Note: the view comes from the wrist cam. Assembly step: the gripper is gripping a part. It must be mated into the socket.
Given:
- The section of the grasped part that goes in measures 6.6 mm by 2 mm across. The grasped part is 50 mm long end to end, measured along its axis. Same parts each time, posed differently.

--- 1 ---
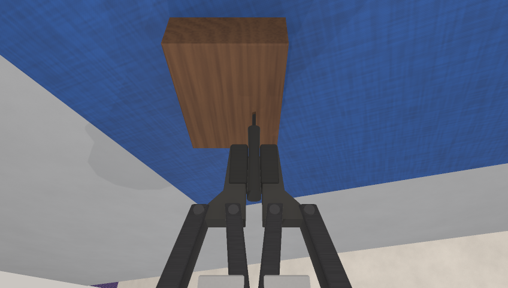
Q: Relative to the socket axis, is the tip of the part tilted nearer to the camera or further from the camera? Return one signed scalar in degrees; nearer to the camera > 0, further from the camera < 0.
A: 0
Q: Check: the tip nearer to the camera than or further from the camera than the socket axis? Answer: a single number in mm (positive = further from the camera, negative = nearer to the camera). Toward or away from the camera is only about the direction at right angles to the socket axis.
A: 0.0
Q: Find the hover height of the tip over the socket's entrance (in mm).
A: 1.0

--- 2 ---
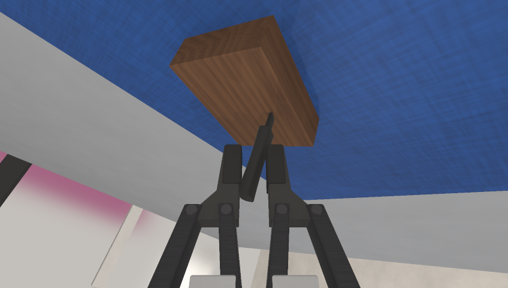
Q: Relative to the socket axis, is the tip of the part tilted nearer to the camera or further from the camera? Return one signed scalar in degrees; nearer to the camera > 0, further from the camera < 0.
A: 0
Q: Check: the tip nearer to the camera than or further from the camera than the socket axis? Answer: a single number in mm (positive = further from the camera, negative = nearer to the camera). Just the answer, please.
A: -3.5
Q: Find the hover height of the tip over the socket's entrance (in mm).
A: 1.3

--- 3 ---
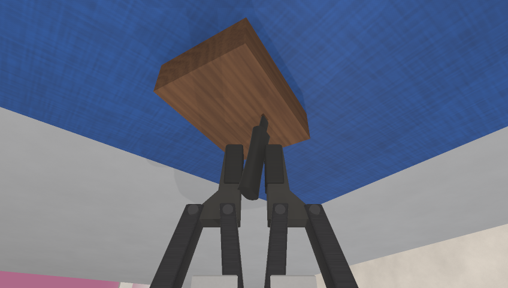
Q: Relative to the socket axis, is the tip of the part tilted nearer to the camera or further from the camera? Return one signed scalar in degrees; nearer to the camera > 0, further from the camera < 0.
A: -4
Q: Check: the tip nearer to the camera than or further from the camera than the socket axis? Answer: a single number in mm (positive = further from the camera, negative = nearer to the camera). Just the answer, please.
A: 0.0
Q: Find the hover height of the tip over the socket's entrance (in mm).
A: 1.0

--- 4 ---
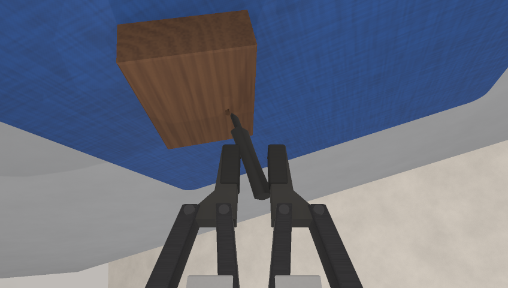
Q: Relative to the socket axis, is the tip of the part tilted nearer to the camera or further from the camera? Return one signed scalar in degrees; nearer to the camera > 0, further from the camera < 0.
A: -2
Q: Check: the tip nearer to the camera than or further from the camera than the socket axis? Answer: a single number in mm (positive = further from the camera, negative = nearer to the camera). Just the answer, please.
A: 1.2
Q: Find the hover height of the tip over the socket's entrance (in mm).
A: 1.9

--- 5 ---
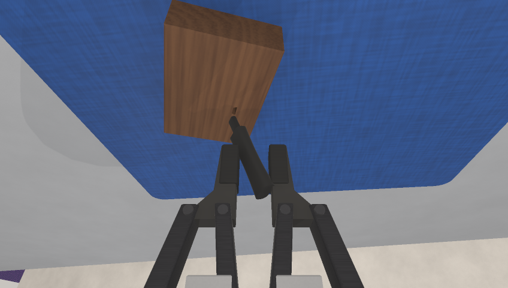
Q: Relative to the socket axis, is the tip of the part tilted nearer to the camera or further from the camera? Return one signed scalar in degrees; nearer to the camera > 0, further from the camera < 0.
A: -3
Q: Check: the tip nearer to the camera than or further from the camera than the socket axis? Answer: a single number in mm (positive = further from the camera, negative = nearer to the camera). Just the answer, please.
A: -3.5
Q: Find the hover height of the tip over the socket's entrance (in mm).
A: 9.8

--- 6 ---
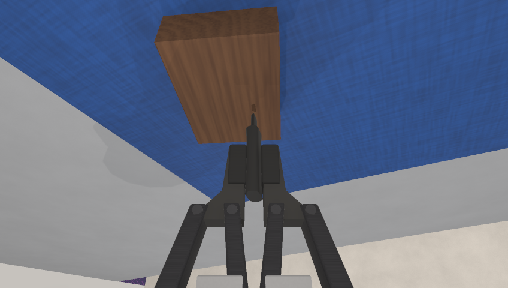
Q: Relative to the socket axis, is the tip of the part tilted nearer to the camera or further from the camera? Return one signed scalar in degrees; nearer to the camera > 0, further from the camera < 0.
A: 0
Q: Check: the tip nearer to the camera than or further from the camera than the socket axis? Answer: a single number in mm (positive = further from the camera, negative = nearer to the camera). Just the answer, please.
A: 1.9
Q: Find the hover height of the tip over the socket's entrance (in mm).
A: 4.9

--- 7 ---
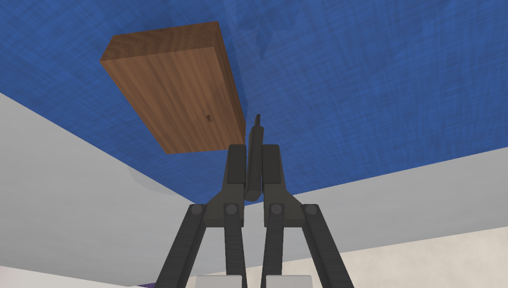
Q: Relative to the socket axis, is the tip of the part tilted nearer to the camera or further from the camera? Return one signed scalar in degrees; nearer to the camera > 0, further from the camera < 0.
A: 0
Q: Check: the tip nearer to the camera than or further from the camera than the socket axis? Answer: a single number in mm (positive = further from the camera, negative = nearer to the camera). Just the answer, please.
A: -7.6
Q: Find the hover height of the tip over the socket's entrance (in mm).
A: 2.0

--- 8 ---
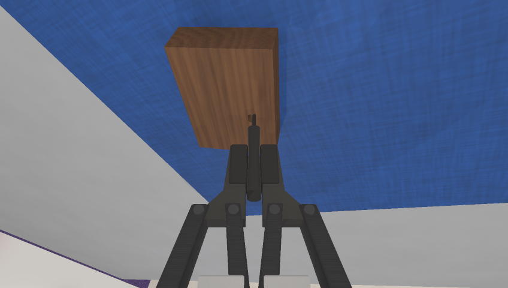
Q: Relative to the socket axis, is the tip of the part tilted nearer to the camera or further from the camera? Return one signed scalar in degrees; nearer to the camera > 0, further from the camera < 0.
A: 2
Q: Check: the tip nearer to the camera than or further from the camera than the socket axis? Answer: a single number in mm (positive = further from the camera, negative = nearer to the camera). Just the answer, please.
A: -9.0
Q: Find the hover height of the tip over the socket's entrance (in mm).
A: 6.6
